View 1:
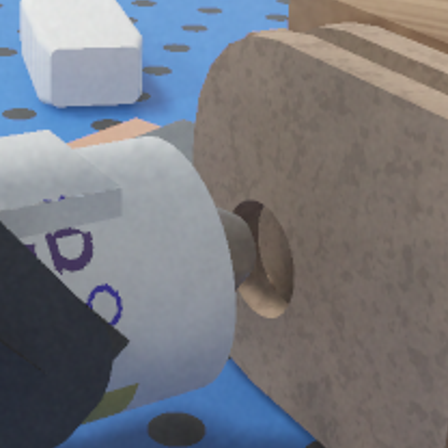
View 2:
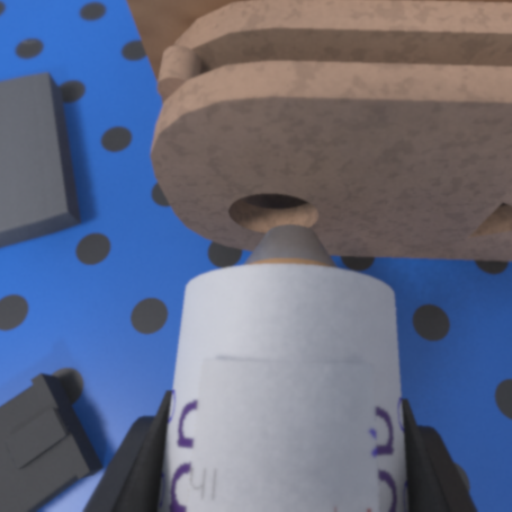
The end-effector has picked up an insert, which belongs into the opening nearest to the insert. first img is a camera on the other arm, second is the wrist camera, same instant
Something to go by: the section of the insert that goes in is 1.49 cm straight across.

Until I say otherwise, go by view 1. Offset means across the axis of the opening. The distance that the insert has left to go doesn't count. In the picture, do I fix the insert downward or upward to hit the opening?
Fix it downward in the picture.
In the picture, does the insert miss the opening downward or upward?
It misses upward in the picture.
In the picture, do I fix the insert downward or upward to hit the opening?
Fix it downward in the picture.
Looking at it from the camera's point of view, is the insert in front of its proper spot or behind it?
front
